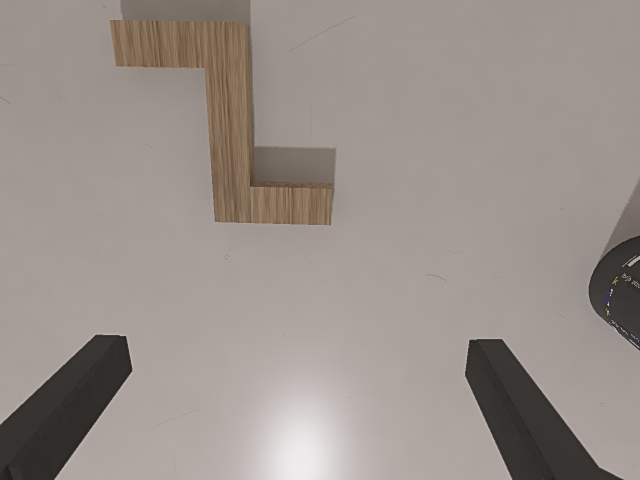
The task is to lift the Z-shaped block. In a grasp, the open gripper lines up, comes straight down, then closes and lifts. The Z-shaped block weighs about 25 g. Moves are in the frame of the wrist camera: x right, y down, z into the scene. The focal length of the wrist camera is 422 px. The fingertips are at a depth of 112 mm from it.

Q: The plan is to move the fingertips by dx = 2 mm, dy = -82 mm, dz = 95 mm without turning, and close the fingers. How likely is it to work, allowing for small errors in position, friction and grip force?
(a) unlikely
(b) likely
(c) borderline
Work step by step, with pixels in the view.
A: Open fingertips: (220, 135) and (402, 134)
Their height above the table: 3 mm
Way in: a finger hits the Z-shaped block at (215, 148).
Answer: a

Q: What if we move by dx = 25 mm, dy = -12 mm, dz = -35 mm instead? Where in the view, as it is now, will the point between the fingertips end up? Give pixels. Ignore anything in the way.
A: (422, 343)

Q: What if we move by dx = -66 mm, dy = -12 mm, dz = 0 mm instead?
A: (45, 308)
